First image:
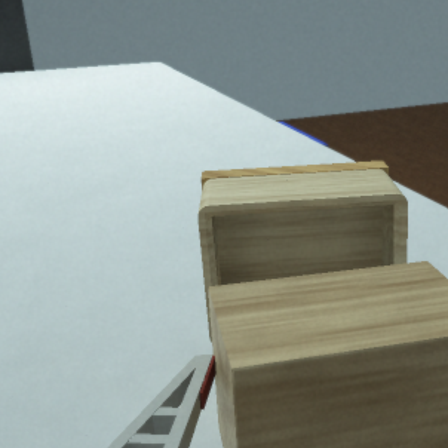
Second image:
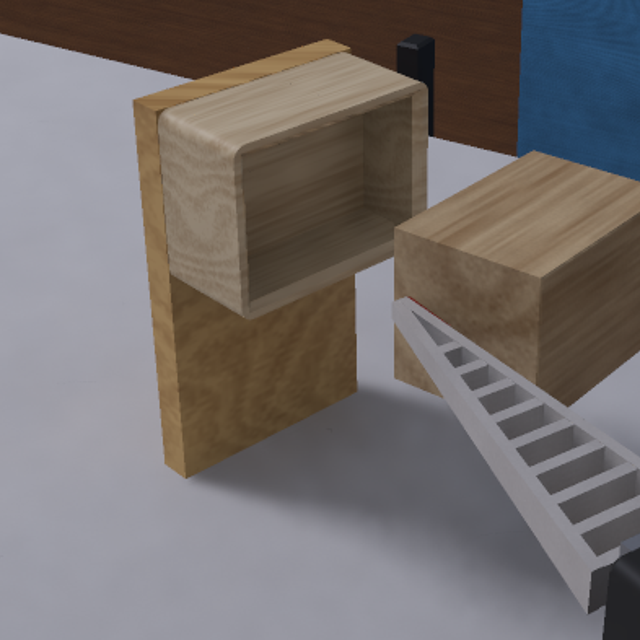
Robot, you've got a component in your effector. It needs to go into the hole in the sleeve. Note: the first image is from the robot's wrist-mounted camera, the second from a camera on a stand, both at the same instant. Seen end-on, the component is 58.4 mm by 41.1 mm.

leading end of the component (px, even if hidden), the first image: [322, 343]
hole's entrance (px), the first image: [306, 272]
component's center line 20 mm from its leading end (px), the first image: [344, 381]
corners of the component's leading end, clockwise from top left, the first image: [209, 287], [425, 261], [420, 391], [220, 425]
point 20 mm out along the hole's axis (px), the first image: [313, 298]
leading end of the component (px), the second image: [464, 260]
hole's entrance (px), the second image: [337, 199]
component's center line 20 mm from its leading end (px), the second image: [530, 283]
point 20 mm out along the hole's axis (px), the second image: [387, 223]
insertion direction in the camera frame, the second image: [-0.71, -0.34, 0.62]
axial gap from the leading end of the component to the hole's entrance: 49.0 mm
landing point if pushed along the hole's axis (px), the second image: [336, 198]
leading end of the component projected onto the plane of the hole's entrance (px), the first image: [305, 271]

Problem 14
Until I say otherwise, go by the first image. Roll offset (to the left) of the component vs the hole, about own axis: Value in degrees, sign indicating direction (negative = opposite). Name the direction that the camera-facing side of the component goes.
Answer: -1

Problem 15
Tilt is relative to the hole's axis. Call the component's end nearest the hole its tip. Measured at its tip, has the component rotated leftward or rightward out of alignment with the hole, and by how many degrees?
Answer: Leftward, 9°

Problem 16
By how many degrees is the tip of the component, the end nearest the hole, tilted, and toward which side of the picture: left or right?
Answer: 9° to the left

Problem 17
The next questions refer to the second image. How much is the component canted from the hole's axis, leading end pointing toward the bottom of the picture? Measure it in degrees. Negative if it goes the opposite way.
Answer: 6

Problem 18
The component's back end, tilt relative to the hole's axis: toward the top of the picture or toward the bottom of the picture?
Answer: up

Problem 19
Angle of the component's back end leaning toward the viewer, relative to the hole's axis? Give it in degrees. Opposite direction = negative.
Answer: -7

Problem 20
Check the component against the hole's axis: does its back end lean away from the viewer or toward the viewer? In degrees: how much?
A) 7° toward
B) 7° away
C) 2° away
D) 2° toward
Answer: B
